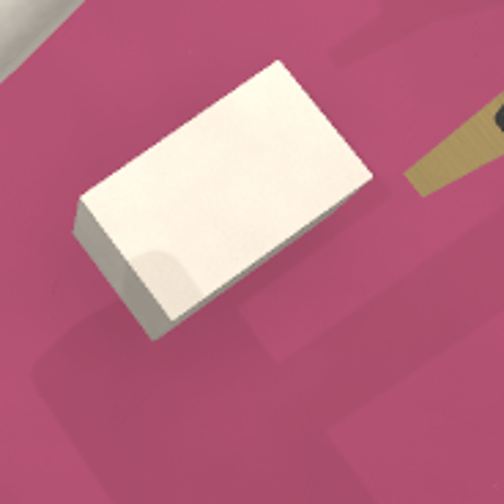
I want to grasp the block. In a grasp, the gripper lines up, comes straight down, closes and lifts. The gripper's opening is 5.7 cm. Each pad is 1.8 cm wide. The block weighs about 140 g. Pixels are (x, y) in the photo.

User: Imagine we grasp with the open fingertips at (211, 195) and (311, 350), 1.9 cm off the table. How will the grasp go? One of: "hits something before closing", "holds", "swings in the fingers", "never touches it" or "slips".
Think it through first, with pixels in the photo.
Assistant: Way in: a finger hits the block at (200, 185).
Answer: hits something before closing
